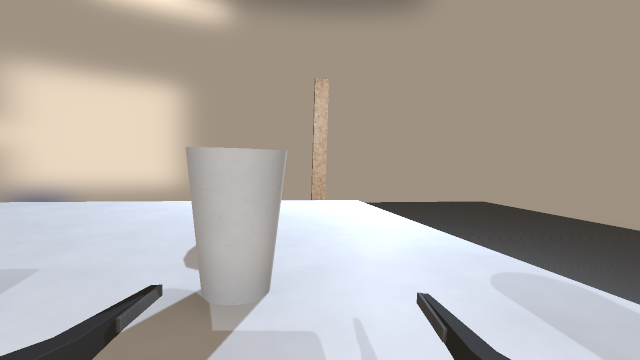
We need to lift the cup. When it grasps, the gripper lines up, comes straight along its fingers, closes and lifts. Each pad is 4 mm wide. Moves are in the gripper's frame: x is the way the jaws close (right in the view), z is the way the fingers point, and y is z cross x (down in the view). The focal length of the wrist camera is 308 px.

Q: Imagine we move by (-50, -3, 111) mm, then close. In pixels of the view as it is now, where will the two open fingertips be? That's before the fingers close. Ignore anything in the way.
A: (171, 219) and (302, 223)

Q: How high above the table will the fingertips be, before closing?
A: 55 mm

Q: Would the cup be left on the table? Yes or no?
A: No

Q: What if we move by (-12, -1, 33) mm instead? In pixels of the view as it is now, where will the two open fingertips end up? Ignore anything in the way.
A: (172, 258) and (371, 264)

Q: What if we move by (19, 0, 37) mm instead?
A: (240, 259) and (432, 265)

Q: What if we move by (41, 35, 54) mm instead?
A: (285, 310) and (455, 315)
